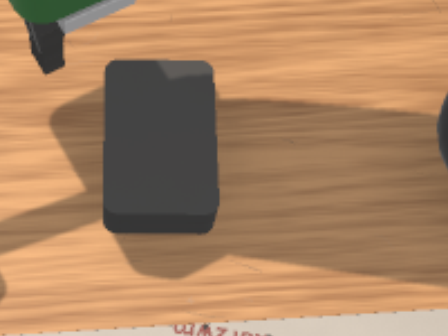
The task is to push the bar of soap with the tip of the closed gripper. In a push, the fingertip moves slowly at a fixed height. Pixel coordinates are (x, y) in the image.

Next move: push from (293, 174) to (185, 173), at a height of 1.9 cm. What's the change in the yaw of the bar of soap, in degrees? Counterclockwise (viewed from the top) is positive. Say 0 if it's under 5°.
-18
